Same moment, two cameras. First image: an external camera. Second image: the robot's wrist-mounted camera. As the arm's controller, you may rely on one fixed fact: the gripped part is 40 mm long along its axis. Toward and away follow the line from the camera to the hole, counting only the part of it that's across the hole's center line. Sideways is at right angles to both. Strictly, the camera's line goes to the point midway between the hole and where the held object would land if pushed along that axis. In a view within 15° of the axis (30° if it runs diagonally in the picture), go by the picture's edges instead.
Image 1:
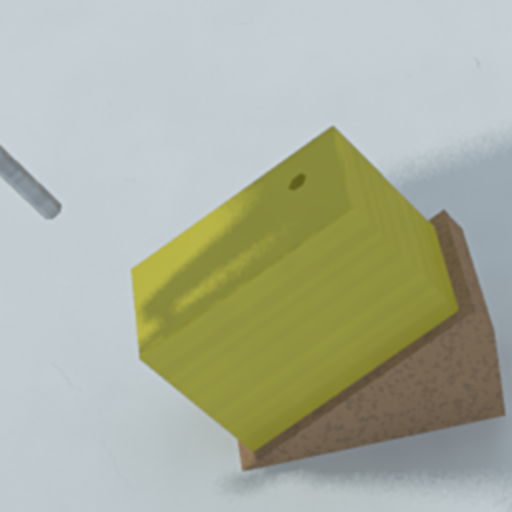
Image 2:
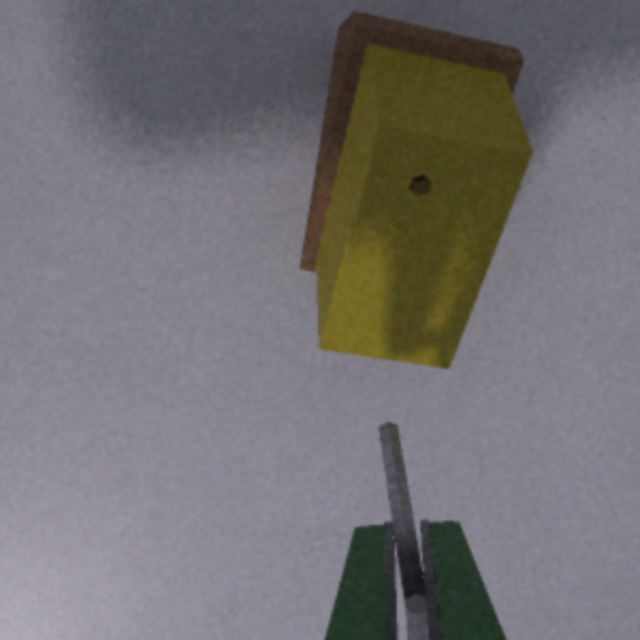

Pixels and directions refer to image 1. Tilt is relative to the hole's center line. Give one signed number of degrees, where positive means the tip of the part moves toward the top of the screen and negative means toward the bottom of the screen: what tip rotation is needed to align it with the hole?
3.2
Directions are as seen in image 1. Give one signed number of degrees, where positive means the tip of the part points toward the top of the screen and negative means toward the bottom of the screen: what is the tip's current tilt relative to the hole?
-3.2
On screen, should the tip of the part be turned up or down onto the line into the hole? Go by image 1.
up
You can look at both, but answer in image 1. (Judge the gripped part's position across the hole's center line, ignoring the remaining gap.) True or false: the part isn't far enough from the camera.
False
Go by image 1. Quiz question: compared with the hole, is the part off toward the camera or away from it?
Away from it
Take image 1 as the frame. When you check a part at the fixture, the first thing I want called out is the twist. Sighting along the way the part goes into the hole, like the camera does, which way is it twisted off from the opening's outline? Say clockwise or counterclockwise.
counterclockwise
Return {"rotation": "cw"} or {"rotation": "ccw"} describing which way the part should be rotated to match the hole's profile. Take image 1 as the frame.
{"rotation": "cw"}
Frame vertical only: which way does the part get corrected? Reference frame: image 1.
Toward the top
